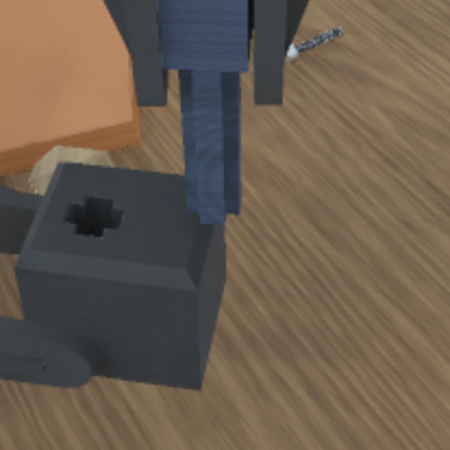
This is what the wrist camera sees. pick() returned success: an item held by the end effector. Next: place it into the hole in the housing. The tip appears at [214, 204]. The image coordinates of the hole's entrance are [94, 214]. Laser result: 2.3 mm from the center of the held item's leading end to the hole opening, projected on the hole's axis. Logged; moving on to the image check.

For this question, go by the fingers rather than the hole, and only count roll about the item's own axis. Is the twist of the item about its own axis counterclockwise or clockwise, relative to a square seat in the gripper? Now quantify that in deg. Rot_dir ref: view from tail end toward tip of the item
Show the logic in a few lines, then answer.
Across its tip, its midline runs from [188, 202] to [241, 205]
Square in the fingers, that would run from [188, 204] to [241, 203]
So it's rolled about 5° clockwise
Answer: Clockwise, 5°
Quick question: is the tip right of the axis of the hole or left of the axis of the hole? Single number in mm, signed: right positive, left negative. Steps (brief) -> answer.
Tip at [214, 204], hole at [94, 214]
Gap along the axis ≈ 2.3 mm
Pushed straight in, it lands at [215, 214]
Its miss has a component of 120.5 px right
Scale that way ≈ 6.11 px/mm
Offset = 120.5 / 6.11 = 19.7 mm
Answer: 19.7
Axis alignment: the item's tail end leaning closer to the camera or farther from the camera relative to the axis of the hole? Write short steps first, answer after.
If it were straight, the item would be seen about 47° from end-on
It's seen about 41° from end-on
Its tail end leans 47 - 41 = 6° closer to the camera, so its tip points farther from the camera
Answer: Closer
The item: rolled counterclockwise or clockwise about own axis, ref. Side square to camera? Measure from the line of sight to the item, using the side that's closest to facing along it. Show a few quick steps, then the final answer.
Across its tip, its midline runs from [188, 202] to [241, 205]
Square to the camera, that would run from [188, 205] to [241, 203]
So it's rolled about 7° clockwise
Answer: Clockwise
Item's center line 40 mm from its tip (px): [207, 11]
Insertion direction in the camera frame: [0.00, 0.78, 0.62]
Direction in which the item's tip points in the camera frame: [0.01, 0.71, 0.70]
